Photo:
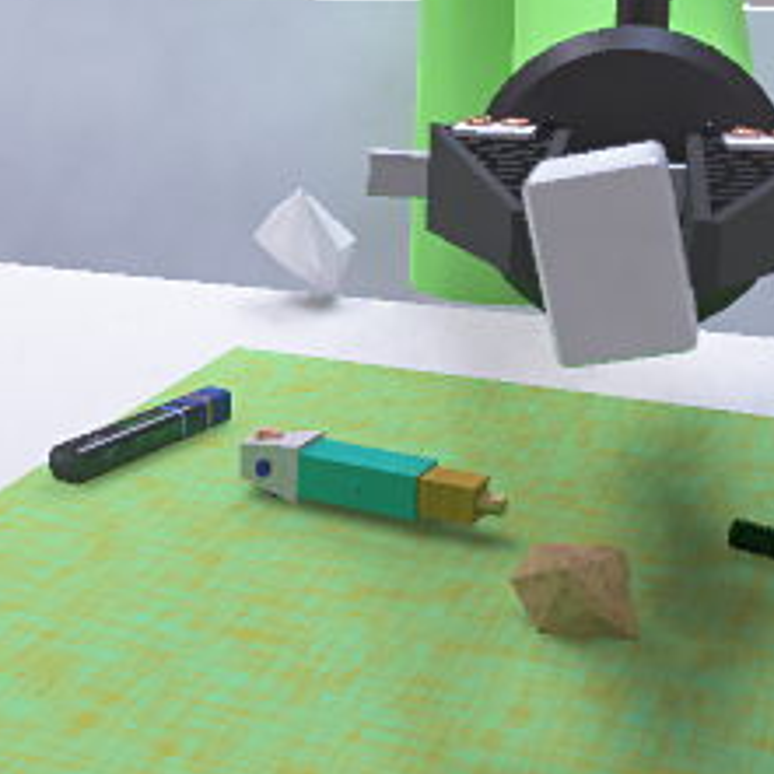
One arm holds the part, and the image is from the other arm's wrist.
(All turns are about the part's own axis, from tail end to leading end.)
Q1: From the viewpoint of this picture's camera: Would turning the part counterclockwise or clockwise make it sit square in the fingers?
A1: Clockwise

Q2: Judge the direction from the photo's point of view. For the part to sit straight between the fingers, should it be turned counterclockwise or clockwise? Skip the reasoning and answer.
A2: Clockwise
